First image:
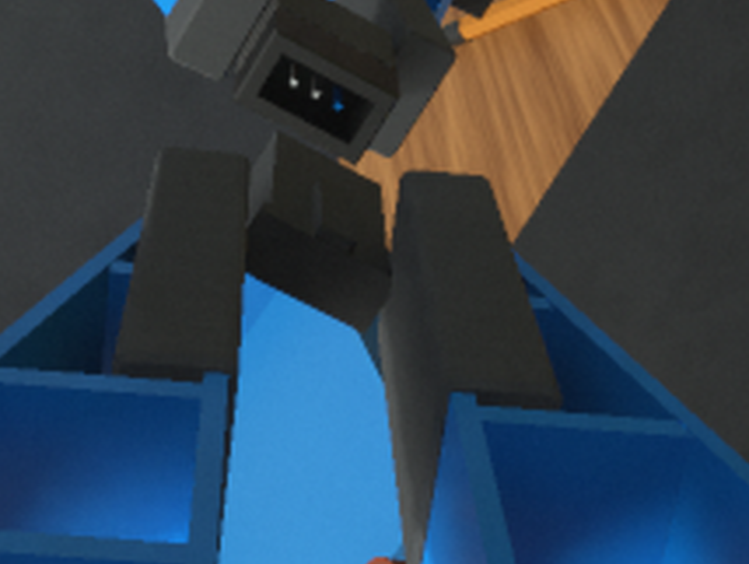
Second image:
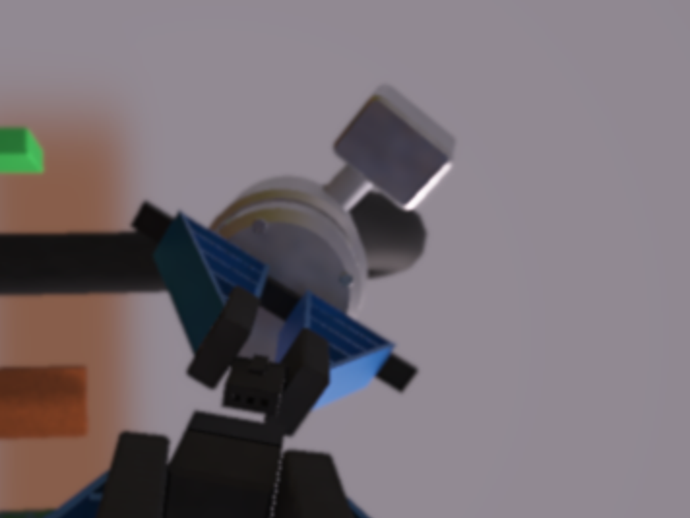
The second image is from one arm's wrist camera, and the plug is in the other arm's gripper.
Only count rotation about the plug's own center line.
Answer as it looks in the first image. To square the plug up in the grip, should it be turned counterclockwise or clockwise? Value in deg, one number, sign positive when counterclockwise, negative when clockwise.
24
